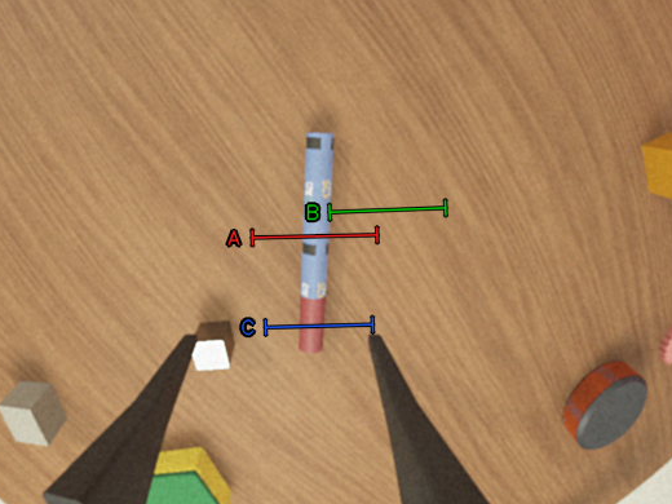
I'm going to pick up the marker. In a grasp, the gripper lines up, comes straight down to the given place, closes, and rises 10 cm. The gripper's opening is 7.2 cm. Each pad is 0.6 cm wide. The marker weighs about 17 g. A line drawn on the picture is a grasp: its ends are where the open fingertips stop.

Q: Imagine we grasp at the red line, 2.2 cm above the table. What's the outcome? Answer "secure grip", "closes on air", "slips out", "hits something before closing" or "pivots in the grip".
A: closes on air
